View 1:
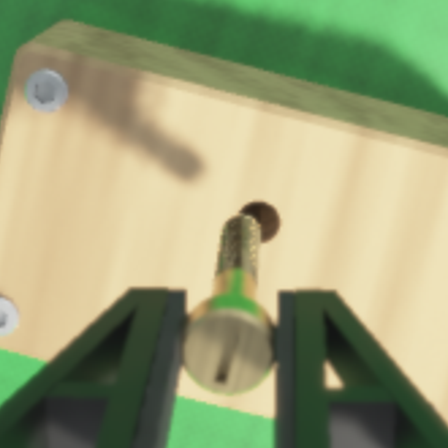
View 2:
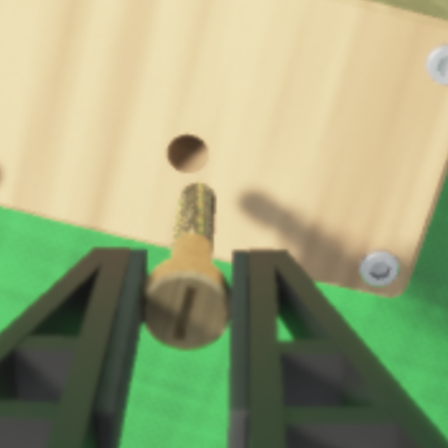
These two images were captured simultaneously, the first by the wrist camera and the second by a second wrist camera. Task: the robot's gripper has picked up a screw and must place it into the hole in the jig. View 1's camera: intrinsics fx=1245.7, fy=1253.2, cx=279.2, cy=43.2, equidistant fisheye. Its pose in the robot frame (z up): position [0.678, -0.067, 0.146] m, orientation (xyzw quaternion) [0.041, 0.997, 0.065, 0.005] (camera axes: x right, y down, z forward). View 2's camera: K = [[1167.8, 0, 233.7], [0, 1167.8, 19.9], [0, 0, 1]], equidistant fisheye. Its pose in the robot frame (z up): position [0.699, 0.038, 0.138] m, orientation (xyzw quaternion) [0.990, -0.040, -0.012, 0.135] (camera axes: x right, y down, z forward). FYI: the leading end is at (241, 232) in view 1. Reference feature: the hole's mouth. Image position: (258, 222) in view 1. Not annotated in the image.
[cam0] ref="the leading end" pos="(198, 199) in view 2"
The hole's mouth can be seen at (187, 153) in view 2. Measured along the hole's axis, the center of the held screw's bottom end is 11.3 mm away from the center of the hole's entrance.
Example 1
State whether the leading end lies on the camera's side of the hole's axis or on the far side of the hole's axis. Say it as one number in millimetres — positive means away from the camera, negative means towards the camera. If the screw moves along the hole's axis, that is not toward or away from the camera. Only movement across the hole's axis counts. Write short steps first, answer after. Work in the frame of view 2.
View 2: leading end at (198, 199), hole at (187, 153)
View 1: leading end at (241, 232), hole at (258, 222)
Let g be the gap along the axis, d the offset away from view 2's camera, and s the offset to the right in view 2
s ≈ 2.1 mm
In view 2 it looks 5.8 mm out along the axis: 0.38 g + 0.93 d - 0.02 s = 5.8
In view 1 it looks 1.4 mm out along the axis: 0.27 g - 0.96 d - 0.04 s = 1.4
Solving: g = 11.3 mm, d = 1.6 mm
=> 1.6
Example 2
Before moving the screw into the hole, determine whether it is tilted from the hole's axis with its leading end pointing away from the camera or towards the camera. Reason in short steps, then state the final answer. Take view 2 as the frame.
If it were straight, the screw would be seen about 24° from end-on
It's seen about 20° from end-on
Its rear end leans 24 - 20 = 4° towards the camera, so its leading end points away from the camera
=> away
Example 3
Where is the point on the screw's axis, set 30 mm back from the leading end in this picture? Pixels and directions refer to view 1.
(229, 334)
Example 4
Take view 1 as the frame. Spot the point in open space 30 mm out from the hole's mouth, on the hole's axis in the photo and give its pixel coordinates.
(252, 296)
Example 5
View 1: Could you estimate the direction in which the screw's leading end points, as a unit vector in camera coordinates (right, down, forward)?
[0.01, -0.20, 0.98]
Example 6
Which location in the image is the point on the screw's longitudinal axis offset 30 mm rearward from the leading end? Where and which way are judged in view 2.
(187, 294)
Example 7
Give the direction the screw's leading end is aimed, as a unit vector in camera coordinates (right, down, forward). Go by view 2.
[0.01, -0.20, 0.98]
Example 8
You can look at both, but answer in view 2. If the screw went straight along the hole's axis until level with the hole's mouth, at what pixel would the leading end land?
(201, 166)
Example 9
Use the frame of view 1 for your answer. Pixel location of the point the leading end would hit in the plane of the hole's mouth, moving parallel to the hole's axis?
(244, 208)
